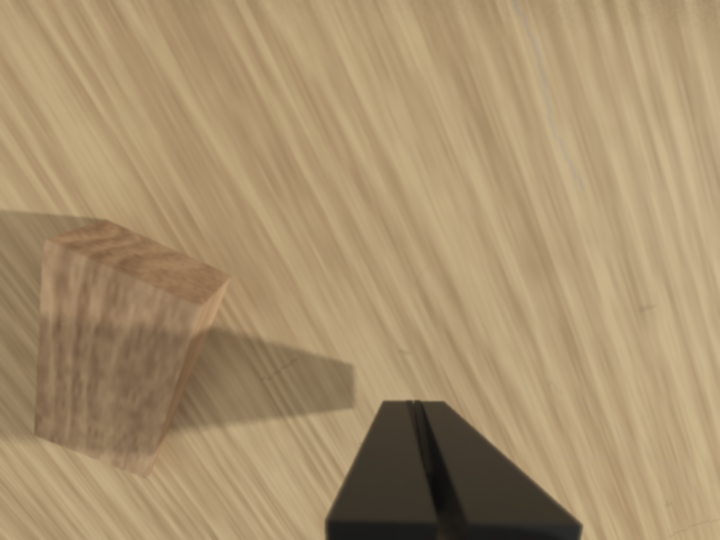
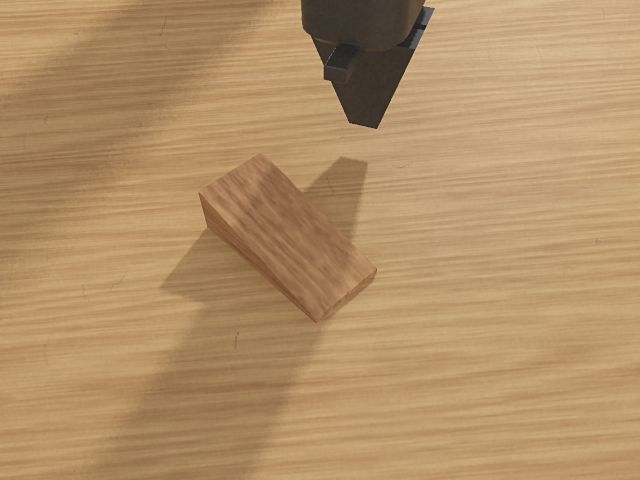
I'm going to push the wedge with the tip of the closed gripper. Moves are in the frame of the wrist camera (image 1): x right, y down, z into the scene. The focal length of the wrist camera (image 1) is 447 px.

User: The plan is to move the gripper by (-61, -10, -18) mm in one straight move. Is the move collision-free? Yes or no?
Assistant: Yes

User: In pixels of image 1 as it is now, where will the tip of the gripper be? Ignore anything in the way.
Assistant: (115, 404)

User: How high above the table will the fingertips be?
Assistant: 30 mm

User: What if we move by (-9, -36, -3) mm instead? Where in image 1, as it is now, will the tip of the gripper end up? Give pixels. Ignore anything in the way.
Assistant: (377, 273)

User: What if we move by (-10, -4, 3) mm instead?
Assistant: (368, 403)
